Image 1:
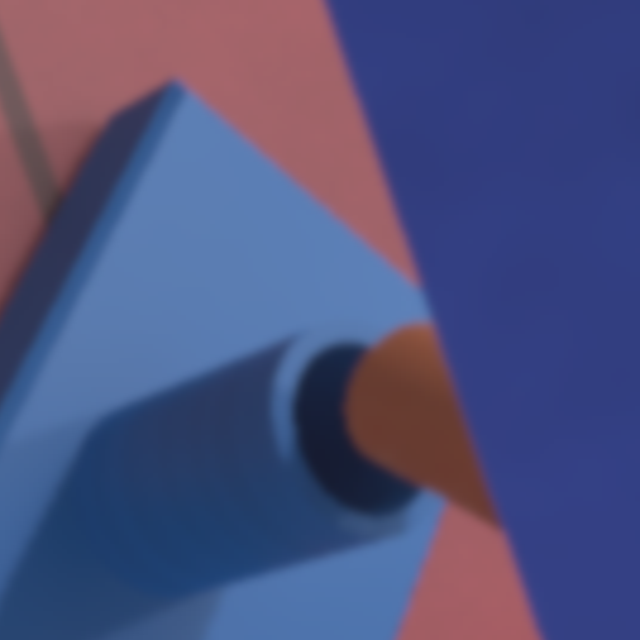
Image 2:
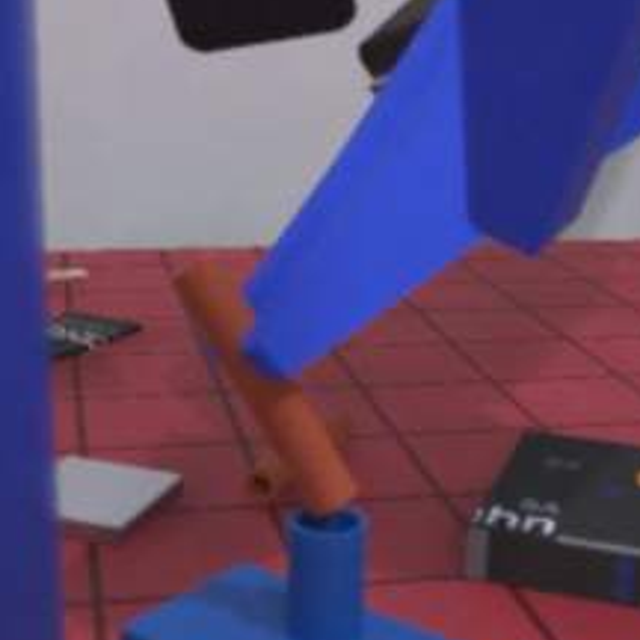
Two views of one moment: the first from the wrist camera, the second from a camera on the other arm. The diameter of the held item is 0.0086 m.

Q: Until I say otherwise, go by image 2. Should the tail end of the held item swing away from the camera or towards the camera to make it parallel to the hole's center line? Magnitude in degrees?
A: 5° towards
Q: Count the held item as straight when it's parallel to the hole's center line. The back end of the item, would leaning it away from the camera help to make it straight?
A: No
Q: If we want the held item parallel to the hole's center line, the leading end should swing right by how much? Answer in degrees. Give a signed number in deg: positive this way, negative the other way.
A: -32
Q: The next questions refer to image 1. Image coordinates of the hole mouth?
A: [365, 429]
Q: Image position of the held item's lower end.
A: [410, 394]
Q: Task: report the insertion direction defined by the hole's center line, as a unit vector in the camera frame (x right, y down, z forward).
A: [-0.77, 0.18, 0.61]
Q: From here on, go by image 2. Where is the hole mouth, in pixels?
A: [327, 520]
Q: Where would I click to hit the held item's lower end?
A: [335, 501]
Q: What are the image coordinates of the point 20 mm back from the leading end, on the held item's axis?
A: [273, 398]
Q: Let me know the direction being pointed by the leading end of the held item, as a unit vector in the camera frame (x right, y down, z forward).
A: [0.50, 0.84, 0.20]
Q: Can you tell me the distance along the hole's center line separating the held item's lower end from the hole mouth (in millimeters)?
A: 3.7
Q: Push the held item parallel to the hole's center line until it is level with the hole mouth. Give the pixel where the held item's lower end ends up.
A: [335, 521]
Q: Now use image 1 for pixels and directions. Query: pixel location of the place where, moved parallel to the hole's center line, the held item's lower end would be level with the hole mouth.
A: [368, 409]
